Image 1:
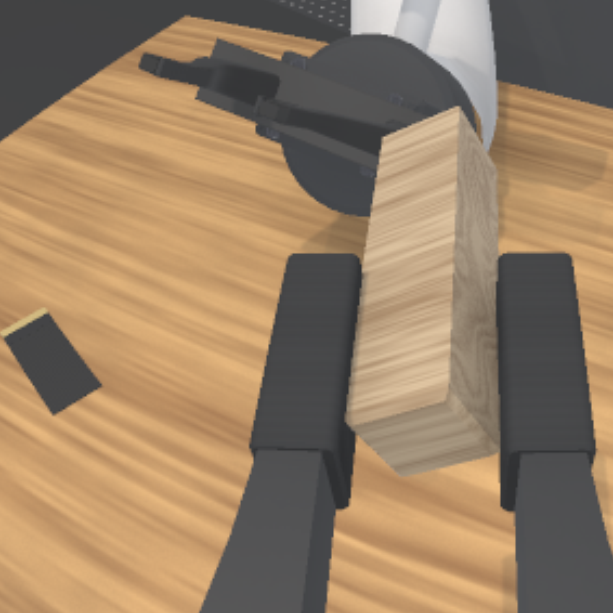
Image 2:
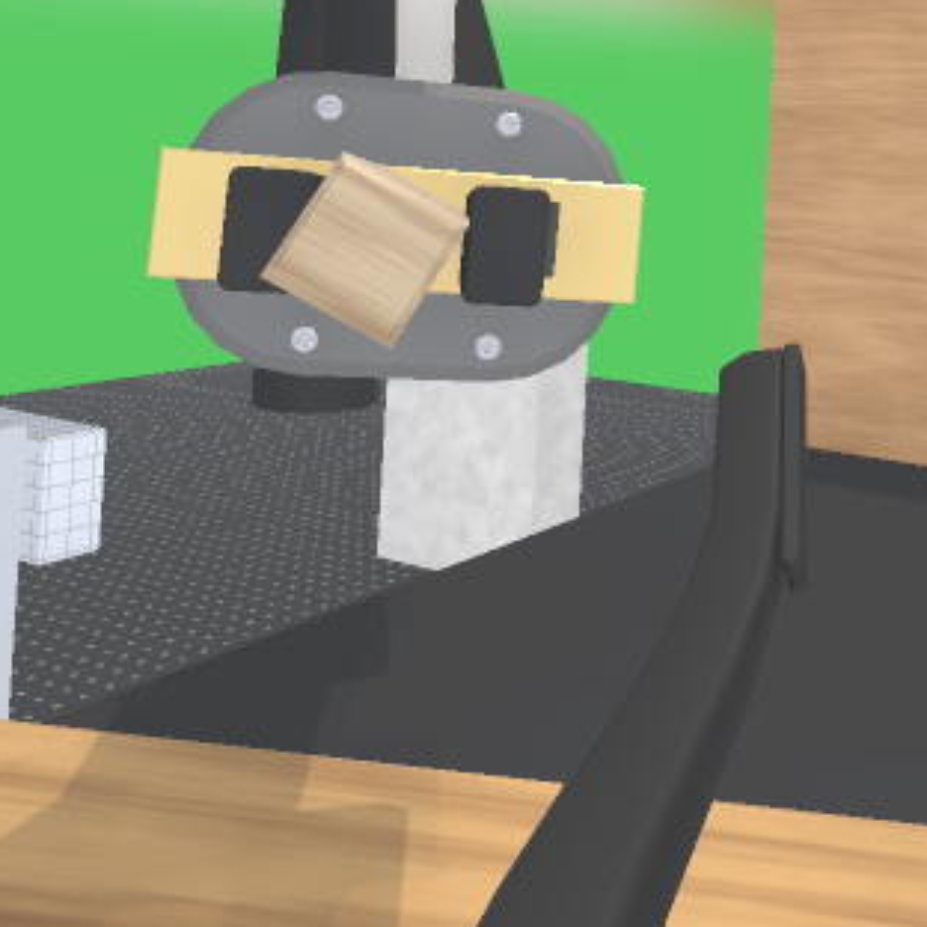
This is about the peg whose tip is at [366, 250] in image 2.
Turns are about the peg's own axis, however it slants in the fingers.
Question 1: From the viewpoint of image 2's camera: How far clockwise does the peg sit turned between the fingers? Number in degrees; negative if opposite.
26

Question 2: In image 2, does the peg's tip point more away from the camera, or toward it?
Toward

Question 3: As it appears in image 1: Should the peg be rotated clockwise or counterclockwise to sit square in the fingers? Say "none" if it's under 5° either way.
Clockwise
